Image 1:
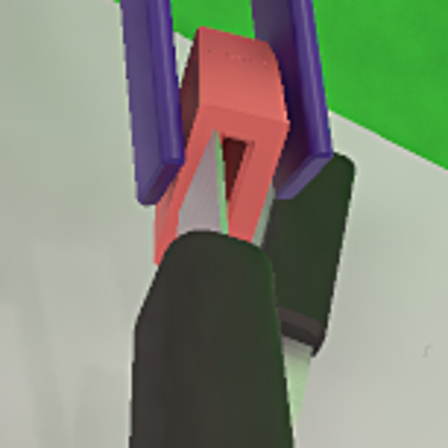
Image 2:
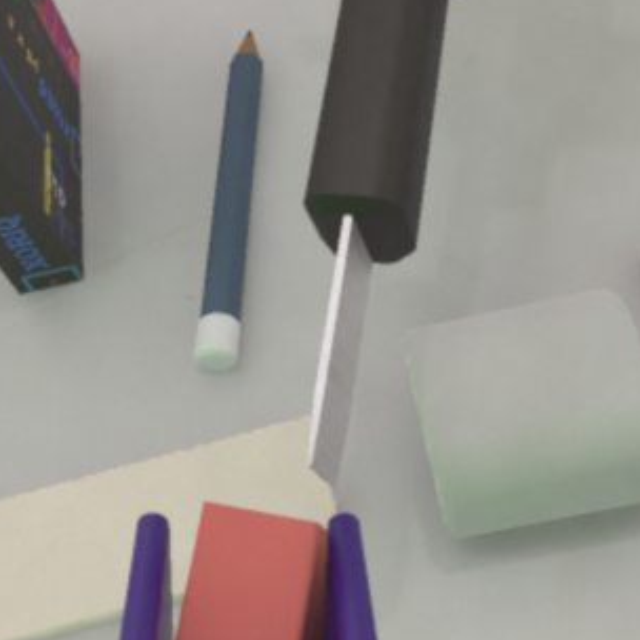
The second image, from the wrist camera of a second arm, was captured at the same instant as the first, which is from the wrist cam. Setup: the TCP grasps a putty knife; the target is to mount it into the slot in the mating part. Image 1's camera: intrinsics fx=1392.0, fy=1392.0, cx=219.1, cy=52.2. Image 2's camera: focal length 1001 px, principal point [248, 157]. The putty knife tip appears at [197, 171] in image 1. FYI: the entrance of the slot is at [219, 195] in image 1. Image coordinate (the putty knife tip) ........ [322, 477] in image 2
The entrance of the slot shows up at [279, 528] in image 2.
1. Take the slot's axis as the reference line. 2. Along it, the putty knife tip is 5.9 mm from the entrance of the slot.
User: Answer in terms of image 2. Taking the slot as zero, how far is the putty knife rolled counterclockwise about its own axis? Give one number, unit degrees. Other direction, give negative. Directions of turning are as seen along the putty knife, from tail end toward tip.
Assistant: -5.1
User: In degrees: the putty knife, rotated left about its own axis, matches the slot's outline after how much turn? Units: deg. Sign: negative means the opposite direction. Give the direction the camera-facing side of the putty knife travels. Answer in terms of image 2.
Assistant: -5.1
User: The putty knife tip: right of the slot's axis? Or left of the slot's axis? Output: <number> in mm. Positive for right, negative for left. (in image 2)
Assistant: 4
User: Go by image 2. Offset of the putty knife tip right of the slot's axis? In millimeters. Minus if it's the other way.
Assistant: 4
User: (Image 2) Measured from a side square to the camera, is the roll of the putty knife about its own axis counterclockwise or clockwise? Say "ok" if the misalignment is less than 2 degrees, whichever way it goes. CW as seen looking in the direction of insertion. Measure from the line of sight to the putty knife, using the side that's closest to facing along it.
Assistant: clockwise
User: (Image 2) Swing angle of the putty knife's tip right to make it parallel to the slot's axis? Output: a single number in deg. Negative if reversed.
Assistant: -0.2
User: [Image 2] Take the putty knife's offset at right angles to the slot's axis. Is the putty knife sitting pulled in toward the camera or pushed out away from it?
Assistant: Pulled in toward the camera, 7 mm.
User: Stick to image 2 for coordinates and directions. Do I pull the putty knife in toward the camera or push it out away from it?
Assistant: Push it out away from the camera, 7 mm.
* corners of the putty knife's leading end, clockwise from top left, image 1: [213, 129], [216, 130], [182, 212], [179, 210]
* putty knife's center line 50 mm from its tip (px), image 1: [206, 396]
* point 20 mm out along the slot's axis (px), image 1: [224, 269]
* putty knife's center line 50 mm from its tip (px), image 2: [379, 110]
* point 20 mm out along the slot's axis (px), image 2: [307, 368]
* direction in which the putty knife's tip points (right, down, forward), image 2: [-0.19, 0.88, -0.43]
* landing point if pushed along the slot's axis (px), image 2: [313, 529]
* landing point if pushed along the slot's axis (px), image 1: [197, 151]
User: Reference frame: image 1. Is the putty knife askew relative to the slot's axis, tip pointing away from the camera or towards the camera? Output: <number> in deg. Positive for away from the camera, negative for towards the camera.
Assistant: -0.3
